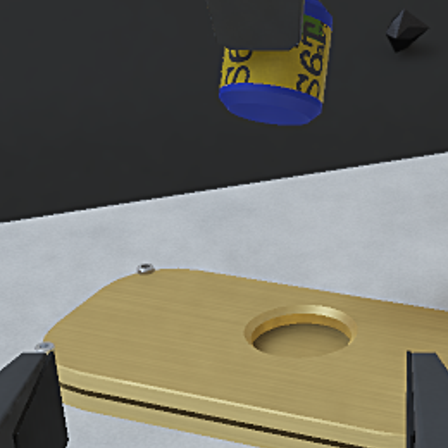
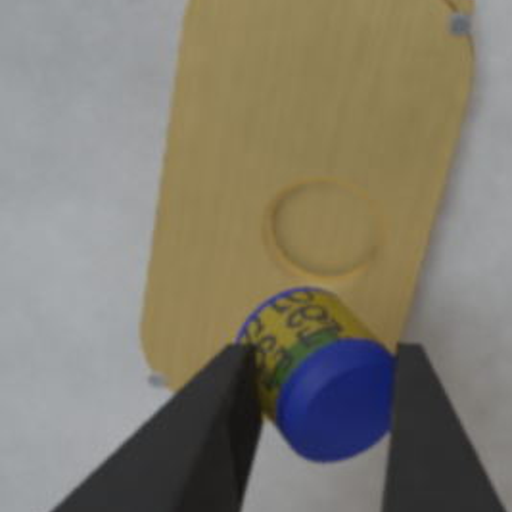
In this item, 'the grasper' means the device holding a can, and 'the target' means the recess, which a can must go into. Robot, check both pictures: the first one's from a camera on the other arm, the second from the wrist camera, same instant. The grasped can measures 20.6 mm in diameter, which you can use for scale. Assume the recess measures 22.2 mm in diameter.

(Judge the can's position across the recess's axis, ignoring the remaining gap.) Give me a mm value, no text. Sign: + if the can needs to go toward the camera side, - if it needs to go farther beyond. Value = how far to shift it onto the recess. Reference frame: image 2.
-4.4
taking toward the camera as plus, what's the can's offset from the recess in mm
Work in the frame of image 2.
+4.4 mm
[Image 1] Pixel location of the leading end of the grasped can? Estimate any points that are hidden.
(269, 114)
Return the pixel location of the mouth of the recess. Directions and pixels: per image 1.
(301, 330)
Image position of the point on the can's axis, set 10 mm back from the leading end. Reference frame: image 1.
(275, 65)
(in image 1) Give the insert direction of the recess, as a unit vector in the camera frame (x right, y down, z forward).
[0.00, 0.86, 0.51]
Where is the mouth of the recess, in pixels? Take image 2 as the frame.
(323, 236)
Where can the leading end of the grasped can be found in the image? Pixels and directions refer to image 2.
(288, 338)
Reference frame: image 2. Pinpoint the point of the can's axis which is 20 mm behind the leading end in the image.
(344, 404)
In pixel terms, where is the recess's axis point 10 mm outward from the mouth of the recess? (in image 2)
(318, 258)
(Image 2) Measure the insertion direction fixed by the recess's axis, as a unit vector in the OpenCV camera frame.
[0.00, -0.54, 0.84]
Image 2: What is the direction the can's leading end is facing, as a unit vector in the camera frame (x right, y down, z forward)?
[-0.52, -0.52, 0.67]
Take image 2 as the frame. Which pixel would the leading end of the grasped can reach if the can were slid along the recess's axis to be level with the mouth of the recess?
(320, 214)
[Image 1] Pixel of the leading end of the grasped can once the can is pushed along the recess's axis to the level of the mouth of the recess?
(279, 330)
